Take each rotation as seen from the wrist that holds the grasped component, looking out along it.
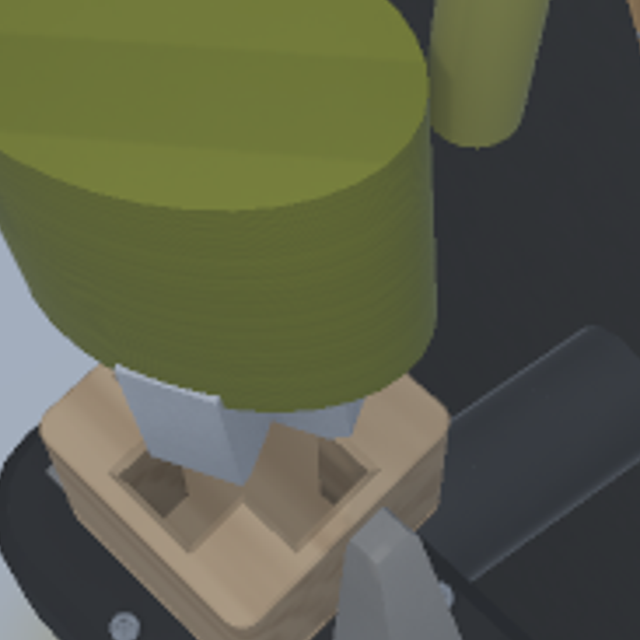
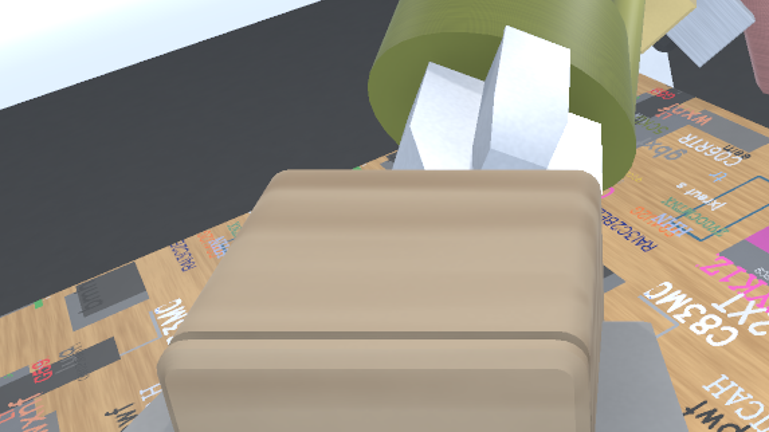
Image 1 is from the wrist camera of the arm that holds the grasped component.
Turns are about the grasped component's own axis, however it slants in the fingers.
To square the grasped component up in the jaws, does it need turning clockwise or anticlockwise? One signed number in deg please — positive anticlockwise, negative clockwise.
23
